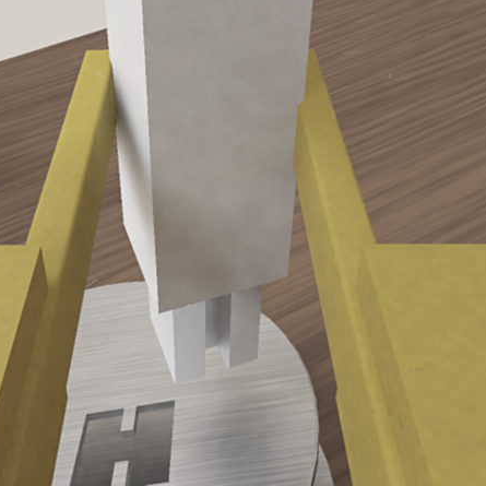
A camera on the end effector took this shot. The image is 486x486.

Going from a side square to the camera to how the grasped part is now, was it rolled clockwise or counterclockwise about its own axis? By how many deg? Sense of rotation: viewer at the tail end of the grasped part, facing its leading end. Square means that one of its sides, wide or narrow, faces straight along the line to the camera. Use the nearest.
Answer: 20° counterclockwise

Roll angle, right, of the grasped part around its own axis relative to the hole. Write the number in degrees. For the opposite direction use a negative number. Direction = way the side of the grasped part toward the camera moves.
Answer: 20

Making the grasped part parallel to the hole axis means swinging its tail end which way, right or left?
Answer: left

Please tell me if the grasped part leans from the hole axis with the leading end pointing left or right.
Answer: left

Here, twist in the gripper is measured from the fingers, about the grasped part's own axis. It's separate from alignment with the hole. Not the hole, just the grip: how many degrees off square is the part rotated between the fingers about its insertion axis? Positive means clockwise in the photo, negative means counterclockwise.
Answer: -20°

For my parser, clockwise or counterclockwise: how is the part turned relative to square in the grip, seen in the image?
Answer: counterclockwise

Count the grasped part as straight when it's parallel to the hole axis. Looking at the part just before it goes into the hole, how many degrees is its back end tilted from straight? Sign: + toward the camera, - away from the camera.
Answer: +15°

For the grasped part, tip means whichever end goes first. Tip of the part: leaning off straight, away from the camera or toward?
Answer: Away

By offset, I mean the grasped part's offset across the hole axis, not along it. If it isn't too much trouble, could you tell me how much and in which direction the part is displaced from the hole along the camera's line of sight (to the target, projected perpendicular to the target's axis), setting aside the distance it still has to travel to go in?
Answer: 5.3 mm away from the camera

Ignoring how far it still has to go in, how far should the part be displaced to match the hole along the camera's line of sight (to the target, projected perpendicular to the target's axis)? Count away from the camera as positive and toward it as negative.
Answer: -5.3 mm

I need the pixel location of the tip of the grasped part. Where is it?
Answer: [202, 339]

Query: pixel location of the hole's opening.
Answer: [124, 445]

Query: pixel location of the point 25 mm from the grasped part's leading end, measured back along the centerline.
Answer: [201, 241]

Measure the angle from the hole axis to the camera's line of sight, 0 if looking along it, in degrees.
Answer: 46

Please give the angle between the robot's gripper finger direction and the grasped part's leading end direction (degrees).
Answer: 90

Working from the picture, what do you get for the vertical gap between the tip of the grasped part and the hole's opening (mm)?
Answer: 11.3

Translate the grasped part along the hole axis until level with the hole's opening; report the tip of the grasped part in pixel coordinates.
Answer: [214, 386]
